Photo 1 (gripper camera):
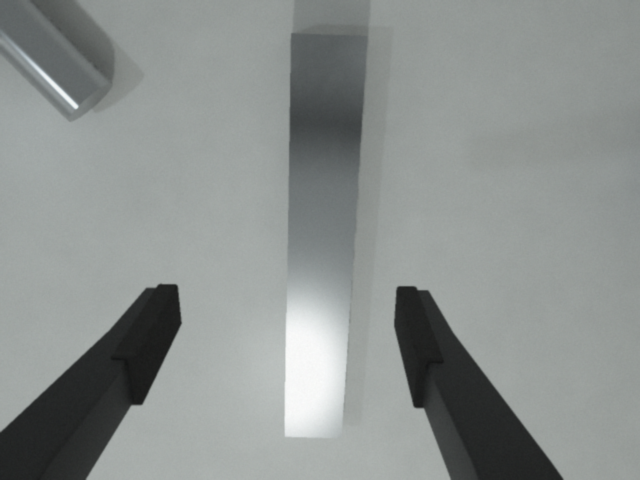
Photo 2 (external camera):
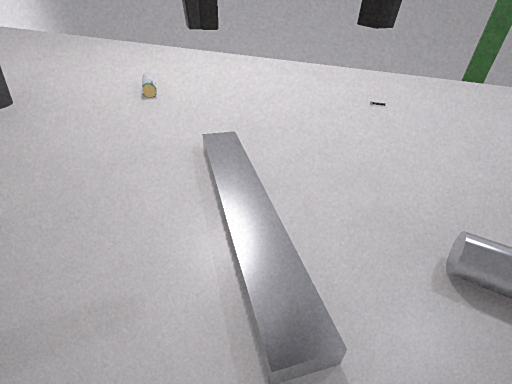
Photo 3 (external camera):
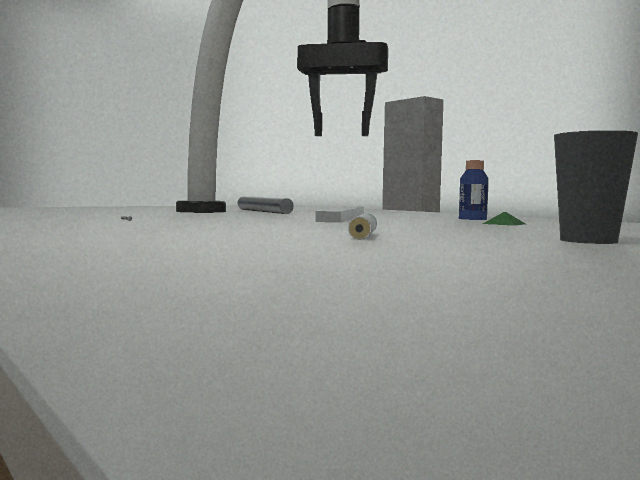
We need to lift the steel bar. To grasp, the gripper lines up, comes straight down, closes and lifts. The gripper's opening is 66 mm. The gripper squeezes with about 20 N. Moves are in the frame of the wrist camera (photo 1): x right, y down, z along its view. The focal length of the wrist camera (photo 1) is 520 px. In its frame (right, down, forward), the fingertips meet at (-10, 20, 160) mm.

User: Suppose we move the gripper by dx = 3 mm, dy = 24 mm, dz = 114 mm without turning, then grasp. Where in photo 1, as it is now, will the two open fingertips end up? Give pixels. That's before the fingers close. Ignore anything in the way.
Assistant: (244, 322) and (369, 324)

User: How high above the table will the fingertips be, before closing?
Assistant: 33 mm

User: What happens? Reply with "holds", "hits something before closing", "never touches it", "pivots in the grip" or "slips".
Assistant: never touches it
